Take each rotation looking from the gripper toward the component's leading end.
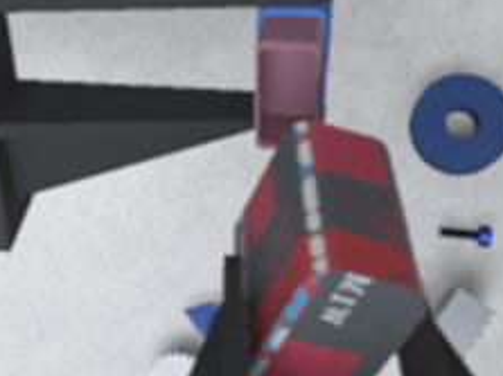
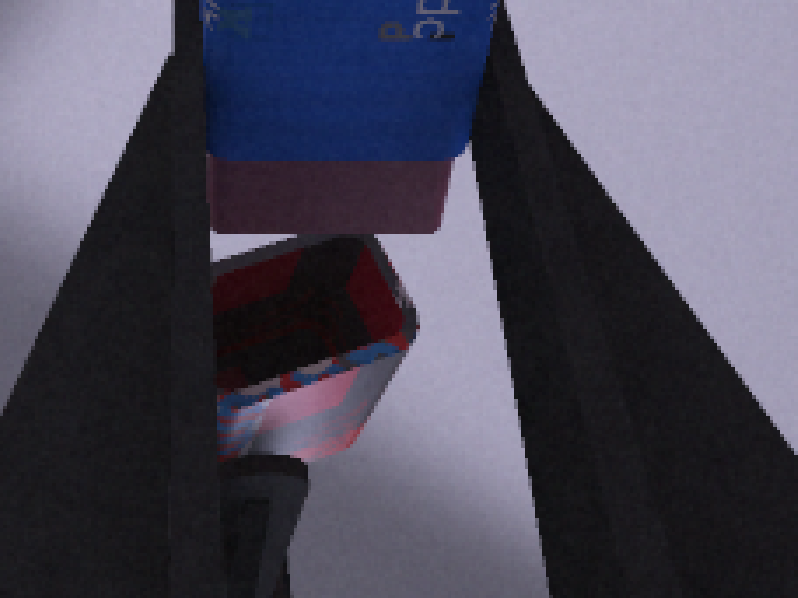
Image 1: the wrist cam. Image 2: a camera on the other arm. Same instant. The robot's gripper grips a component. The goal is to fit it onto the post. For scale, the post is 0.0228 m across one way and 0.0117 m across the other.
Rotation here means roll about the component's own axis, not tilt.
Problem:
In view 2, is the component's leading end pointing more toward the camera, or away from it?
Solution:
toward
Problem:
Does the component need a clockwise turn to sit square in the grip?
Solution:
no
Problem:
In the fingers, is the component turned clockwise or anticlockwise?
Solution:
clockwise
